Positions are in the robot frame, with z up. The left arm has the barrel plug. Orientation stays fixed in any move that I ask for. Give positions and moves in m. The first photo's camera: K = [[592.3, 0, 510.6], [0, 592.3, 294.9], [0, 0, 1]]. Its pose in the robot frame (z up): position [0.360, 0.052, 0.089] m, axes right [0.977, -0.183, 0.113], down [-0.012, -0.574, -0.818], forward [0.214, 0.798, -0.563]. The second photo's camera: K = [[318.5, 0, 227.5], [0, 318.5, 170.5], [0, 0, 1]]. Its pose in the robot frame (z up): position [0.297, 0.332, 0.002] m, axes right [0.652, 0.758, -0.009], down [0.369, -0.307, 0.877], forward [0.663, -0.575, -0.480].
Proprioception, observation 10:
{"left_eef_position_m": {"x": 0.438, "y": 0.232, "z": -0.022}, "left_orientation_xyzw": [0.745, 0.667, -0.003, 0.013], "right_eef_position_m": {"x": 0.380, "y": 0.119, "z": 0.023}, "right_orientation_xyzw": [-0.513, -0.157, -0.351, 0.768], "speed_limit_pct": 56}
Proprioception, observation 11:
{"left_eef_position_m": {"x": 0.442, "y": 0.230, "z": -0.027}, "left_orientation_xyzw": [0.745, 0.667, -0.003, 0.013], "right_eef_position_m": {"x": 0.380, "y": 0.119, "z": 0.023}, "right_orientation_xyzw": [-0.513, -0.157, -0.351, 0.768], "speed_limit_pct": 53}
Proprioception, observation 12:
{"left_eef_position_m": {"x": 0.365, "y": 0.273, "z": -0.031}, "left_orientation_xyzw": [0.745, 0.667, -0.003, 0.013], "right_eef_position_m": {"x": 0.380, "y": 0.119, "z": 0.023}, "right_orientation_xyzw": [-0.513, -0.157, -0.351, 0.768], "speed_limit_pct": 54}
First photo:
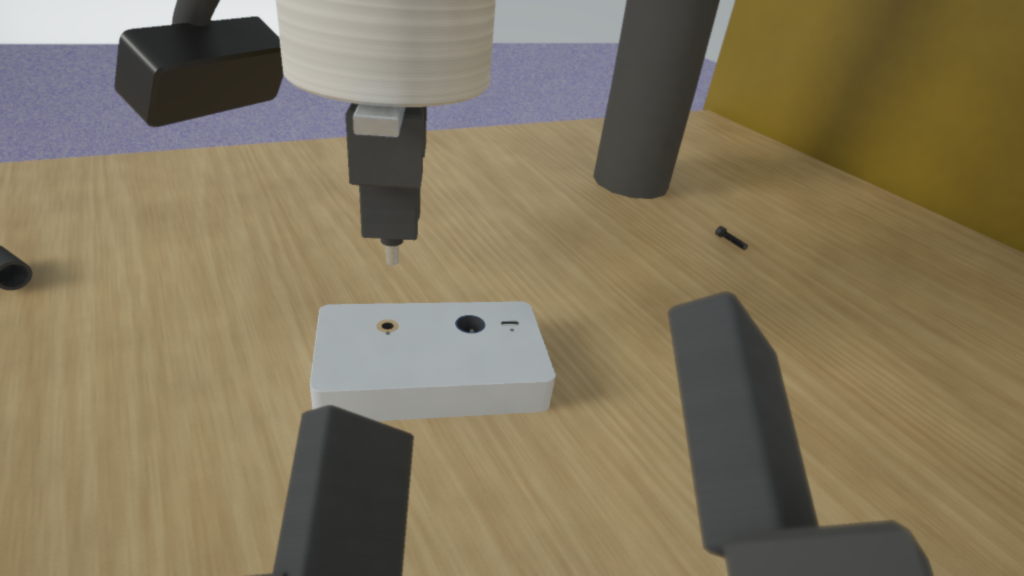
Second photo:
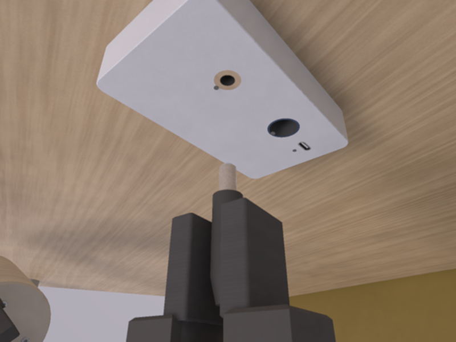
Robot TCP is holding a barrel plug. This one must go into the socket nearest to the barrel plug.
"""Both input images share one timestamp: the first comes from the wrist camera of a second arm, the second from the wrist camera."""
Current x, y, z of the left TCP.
{"x": 0.365, "y": 0.273, "z": -0.031}
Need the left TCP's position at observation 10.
{"x": 0.438, "y": 0.232, "z": -0.022}
